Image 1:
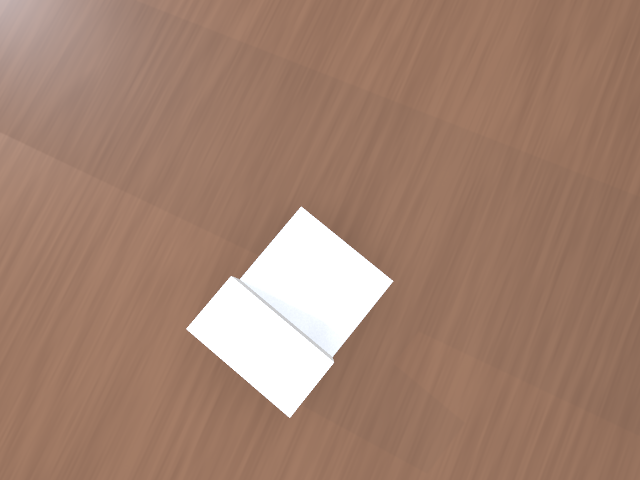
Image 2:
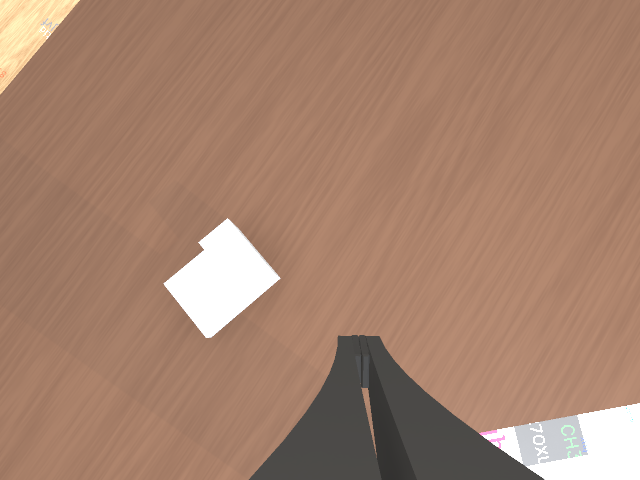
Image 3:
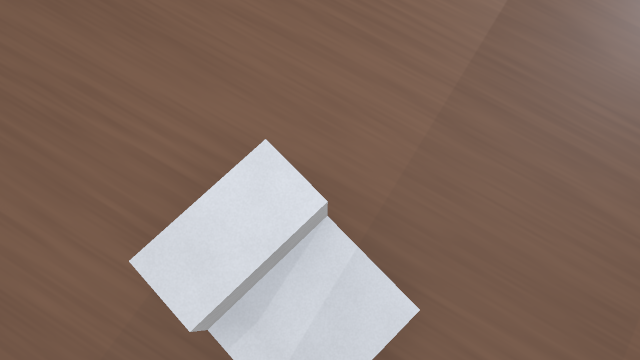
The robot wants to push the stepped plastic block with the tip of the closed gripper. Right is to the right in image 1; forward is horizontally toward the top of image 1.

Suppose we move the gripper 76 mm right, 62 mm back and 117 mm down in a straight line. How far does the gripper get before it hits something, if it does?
All the way
